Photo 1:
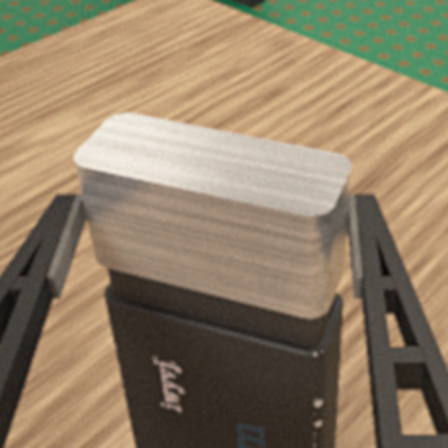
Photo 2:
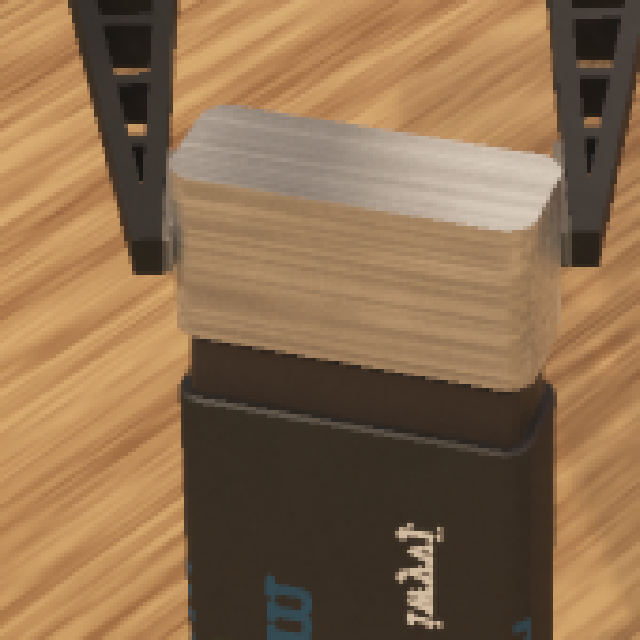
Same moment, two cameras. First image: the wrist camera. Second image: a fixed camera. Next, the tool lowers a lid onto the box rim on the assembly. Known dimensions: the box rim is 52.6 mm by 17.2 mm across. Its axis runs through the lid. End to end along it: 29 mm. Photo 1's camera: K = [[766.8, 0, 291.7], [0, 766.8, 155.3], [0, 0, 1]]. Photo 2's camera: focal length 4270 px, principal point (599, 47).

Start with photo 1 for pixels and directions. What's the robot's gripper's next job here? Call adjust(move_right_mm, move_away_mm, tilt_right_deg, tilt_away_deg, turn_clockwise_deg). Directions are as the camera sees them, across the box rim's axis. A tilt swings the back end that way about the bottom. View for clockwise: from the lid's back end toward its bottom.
adjust(0.2, -0.1, 0, 0, 0)
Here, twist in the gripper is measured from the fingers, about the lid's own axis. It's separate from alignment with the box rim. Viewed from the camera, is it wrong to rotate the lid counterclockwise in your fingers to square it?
No
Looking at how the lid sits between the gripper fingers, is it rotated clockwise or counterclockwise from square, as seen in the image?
Clockwise
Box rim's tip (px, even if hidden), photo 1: (220, 265)
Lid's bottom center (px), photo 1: (219, 260)
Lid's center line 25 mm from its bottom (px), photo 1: (212, 174)
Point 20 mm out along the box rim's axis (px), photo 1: (215, 198)
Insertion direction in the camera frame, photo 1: [0.00, 0.81, 0.59]
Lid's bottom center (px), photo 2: (368, 325)
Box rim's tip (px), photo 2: (366, 335)
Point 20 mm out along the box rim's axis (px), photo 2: (365, 225)
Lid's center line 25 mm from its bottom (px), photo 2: (365, 187)
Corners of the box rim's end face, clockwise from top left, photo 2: (222, 276), (548, 332), (517, 396), (184, 337)
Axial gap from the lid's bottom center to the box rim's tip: 1.7 mm
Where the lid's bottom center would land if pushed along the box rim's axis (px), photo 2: (368, 335)
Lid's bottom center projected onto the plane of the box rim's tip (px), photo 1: (219, 265)
